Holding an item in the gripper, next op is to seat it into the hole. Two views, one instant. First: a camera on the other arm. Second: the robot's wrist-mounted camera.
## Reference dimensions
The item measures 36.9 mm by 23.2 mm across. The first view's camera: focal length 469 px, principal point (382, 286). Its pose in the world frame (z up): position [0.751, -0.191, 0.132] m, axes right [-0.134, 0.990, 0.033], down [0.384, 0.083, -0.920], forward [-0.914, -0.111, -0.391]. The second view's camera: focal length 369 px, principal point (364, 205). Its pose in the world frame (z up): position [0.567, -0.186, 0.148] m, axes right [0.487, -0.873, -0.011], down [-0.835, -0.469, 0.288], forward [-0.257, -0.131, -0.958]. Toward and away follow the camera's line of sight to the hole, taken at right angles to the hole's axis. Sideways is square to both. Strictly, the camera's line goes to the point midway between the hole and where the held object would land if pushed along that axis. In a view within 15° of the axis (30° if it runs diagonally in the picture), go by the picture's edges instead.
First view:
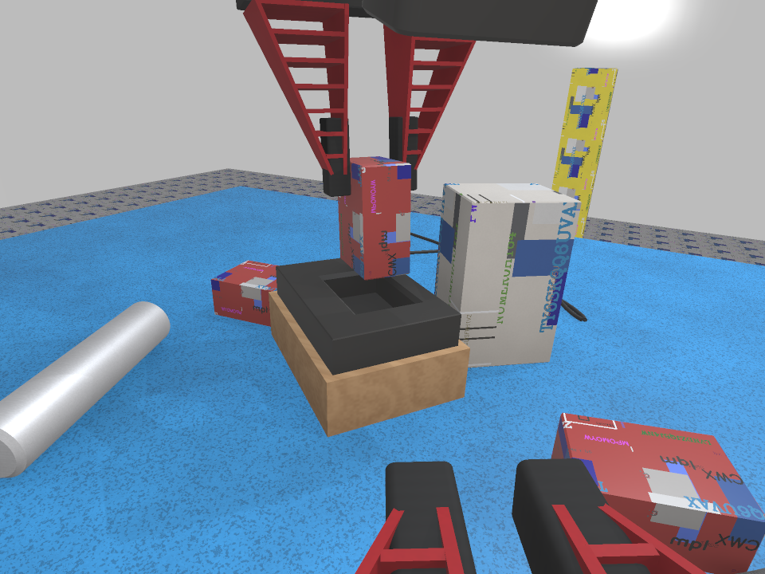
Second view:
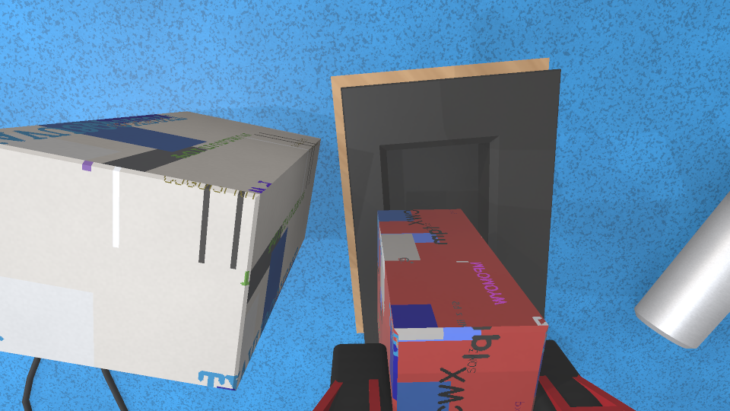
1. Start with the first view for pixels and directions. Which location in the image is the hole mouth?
(367, 288)
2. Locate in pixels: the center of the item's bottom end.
(373, 266)
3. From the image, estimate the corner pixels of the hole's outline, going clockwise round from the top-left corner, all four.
(323, 276), (376, 269), (417, 301), (357, 311)
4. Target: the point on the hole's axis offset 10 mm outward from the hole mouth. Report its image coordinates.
(368, 268)
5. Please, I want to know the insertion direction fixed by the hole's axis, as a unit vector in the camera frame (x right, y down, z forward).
[-0.03, 0.92, 0.39]
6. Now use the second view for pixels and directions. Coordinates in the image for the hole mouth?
(440, 219)
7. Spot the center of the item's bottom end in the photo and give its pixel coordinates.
(416, 267)
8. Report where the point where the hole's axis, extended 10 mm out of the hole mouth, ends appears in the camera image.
(447, 231)
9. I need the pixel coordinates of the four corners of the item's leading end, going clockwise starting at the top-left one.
(379, 211), (457, 210), (449, 317), (379, 318)
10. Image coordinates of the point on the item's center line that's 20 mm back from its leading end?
(428, 307)
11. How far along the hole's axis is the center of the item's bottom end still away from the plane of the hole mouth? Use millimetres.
5.8 mm
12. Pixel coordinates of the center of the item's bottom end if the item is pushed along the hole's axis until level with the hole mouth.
(414, 259)
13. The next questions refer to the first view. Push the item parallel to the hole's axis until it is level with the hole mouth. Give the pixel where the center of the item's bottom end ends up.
(373, 277)
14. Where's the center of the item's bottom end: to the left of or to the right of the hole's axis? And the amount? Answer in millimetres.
Right, 2.5 mm
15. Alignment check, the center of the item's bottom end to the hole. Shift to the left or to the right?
Left
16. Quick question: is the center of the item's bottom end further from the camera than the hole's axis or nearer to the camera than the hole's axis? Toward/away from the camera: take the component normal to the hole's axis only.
Further
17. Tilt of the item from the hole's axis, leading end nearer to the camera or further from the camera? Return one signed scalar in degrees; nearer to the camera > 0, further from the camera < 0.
2
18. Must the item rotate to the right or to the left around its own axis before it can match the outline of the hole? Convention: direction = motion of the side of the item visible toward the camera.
Right
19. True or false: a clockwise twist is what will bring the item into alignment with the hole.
False
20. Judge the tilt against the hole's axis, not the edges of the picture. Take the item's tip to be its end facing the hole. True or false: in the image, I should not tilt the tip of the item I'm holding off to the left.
False
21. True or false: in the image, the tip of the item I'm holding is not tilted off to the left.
True
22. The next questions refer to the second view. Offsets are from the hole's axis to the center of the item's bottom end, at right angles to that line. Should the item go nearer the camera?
Yes
